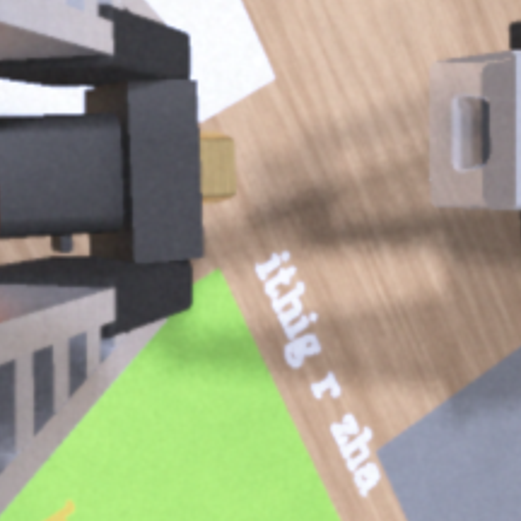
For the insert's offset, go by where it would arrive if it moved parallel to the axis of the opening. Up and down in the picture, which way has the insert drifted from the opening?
Down
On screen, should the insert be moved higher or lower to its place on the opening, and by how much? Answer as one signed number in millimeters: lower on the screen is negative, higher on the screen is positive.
+5 mm
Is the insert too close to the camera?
No.
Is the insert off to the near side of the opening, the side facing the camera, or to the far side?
far
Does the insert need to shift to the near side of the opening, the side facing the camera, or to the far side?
near
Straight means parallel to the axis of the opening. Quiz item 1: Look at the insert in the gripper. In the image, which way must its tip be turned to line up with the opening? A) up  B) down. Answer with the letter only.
B
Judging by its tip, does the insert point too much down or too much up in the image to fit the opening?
up
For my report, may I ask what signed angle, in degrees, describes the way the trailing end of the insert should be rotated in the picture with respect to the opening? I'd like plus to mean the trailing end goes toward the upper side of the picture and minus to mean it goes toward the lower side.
+2°
